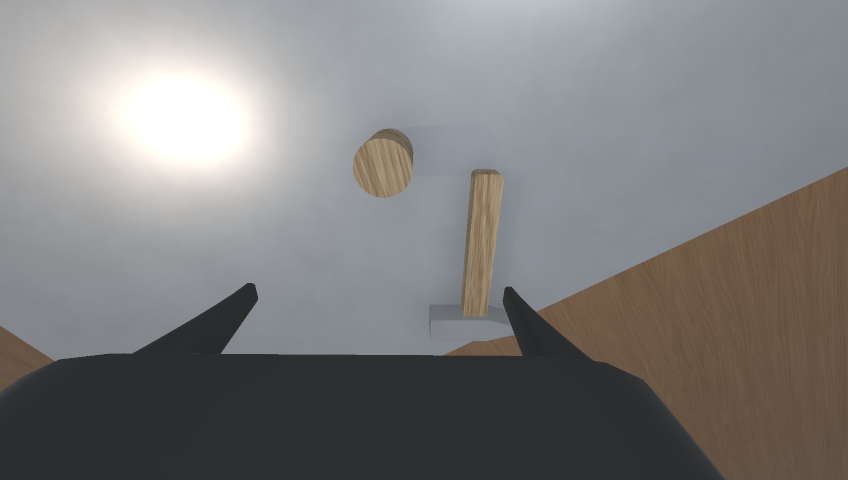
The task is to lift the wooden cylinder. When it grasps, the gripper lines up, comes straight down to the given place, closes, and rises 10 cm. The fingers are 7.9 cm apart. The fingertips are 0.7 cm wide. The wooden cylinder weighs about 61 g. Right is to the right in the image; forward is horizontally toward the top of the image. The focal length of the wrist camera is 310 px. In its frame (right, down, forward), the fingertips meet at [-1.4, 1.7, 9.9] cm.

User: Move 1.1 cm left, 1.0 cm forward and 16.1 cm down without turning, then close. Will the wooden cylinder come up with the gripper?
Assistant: Yes
